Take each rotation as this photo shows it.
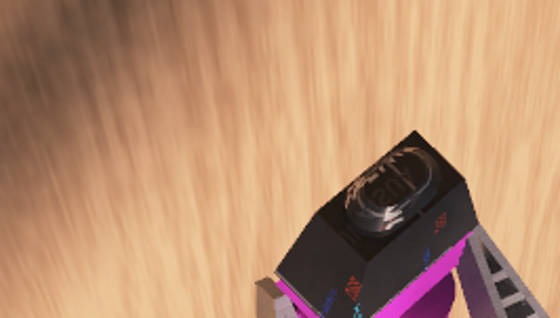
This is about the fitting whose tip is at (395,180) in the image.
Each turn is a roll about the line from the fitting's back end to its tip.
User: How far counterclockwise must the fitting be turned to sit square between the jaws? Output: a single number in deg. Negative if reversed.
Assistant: -18
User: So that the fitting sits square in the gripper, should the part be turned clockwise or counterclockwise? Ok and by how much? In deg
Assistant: clockwise, 18°
